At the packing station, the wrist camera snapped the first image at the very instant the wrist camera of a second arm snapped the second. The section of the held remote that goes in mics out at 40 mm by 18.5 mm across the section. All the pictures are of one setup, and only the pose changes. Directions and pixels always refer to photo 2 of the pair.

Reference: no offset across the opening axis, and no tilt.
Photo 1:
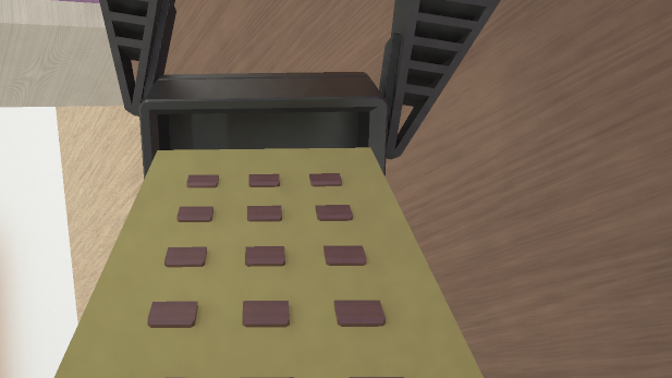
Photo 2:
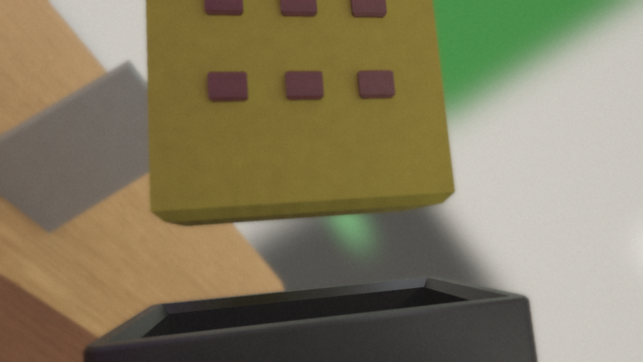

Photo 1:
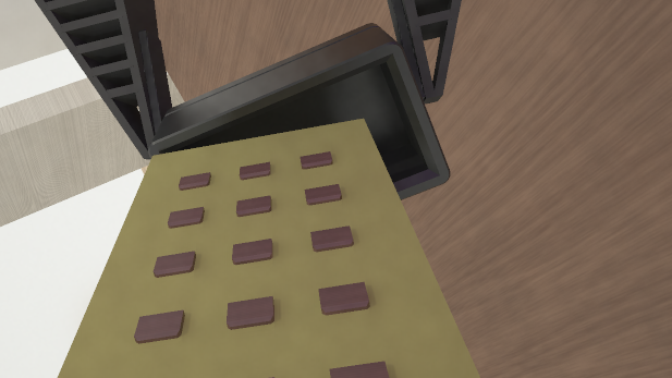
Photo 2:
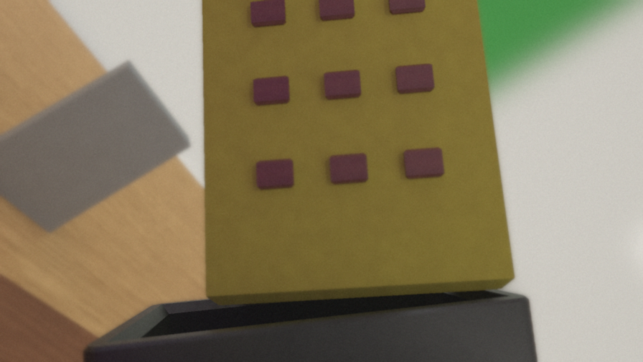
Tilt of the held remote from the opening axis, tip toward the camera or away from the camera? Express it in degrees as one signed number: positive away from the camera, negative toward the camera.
-2

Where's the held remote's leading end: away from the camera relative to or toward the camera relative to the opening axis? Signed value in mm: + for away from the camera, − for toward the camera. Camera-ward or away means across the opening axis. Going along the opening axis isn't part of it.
1.2

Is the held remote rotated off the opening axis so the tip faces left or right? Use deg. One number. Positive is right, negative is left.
-1

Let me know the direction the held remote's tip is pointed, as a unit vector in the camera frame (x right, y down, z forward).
[0.06, 0.98, -0.17]

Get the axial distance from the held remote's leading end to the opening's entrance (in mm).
0.7 mm

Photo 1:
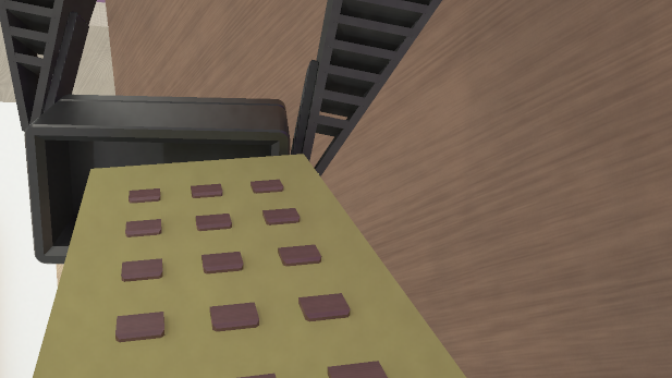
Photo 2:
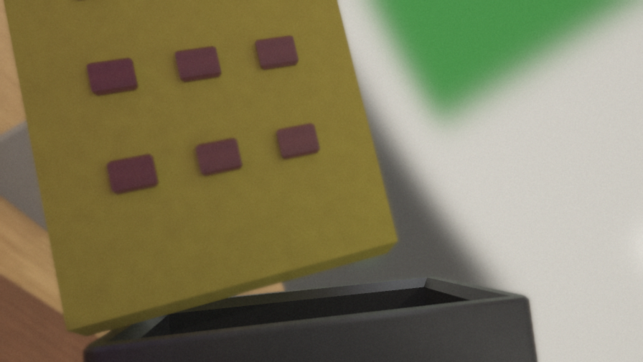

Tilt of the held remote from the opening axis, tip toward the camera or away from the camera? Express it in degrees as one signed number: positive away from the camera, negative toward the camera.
2

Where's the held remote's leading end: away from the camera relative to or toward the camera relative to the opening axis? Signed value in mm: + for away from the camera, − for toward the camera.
-1.4

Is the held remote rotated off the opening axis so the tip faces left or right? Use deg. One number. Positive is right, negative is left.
9

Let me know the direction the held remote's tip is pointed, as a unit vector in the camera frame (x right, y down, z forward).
[0.23, 0.97, -0.07]

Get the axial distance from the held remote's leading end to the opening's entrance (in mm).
3.5 mm

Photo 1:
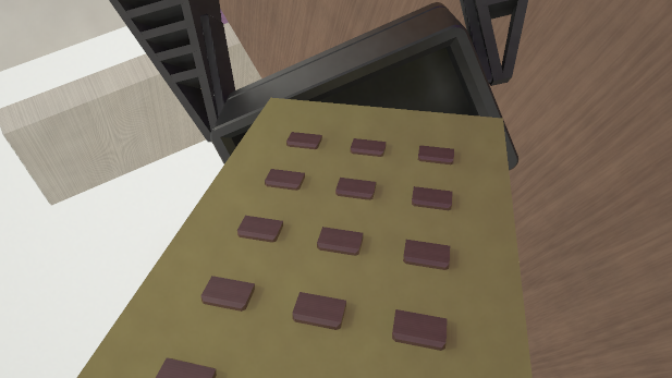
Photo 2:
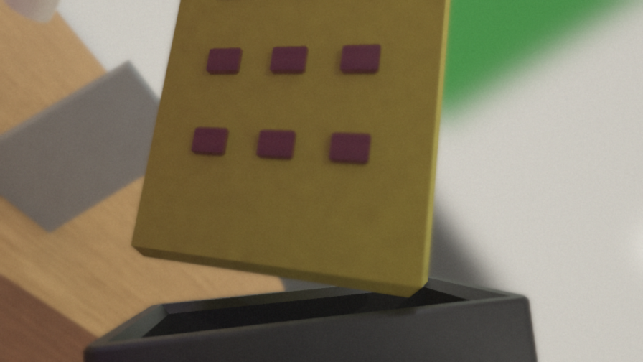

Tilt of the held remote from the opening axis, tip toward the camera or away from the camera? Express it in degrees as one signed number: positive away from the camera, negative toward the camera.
-1

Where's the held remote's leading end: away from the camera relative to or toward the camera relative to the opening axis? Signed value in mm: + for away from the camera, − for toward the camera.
-0.5

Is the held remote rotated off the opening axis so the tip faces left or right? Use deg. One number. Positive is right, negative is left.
-12

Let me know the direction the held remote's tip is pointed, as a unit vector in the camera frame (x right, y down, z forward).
[-0.12, 0.98, -0.17]

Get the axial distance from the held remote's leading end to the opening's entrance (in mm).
4.3 mm
